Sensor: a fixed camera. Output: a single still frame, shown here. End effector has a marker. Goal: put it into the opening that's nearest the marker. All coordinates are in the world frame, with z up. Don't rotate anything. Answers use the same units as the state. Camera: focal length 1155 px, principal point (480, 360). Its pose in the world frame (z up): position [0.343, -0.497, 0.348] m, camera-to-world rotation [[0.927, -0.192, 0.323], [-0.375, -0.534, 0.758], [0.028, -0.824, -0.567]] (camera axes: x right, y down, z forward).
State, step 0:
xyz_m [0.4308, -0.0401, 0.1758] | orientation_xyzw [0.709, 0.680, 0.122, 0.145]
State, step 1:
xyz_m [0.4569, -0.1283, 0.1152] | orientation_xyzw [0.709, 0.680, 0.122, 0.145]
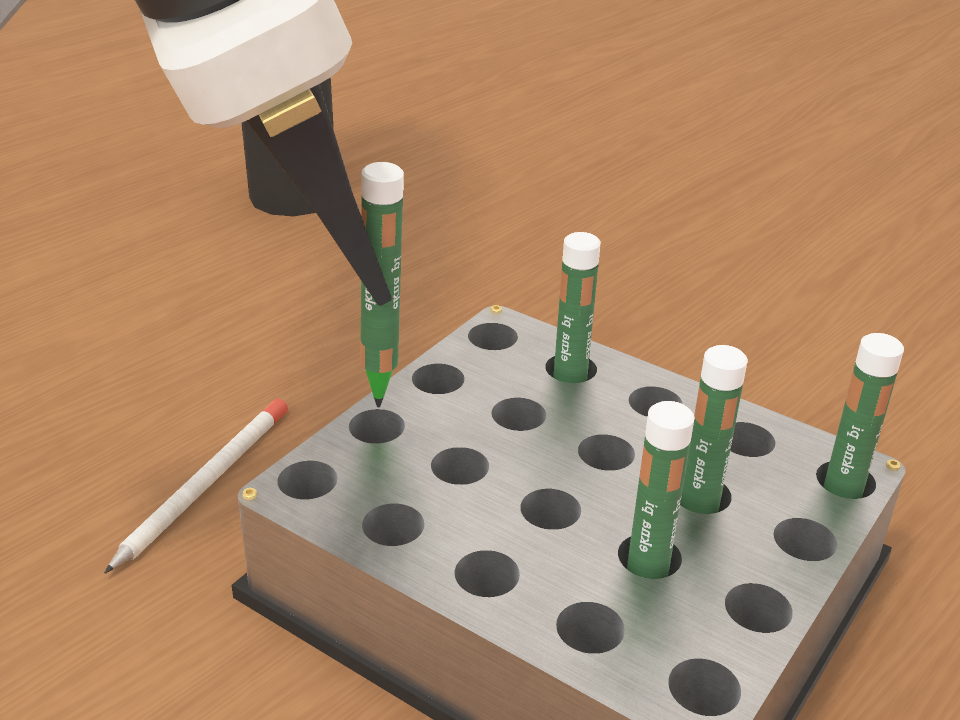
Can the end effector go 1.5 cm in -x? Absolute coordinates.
[0.4419, -0.1283, 0.1152]
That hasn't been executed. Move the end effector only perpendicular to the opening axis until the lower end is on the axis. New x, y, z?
[0.4537, -0.1355, 0.1152]
